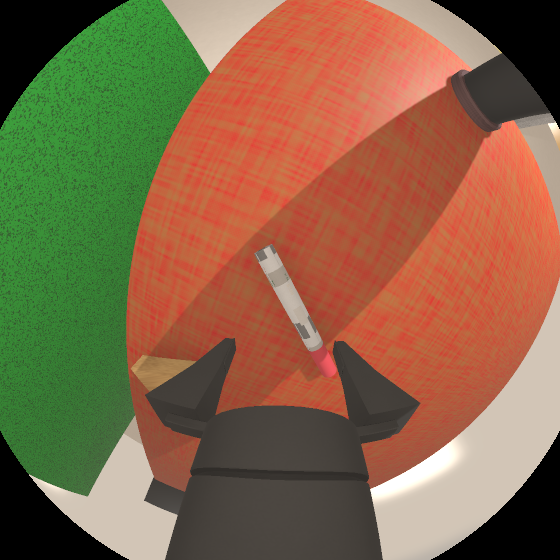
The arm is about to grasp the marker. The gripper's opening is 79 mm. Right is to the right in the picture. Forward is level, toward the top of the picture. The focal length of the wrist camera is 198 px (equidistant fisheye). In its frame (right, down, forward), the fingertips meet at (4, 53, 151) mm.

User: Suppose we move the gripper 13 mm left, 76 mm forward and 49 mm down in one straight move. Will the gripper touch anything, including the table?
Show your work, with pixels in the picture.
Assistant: Path of the gripper's tip: (284, 346) to (271, 241)
Height above the table: 31 mm to -18 mm
After 60 mm, a finger hits the table at (229, 280).
Answer: Yes.
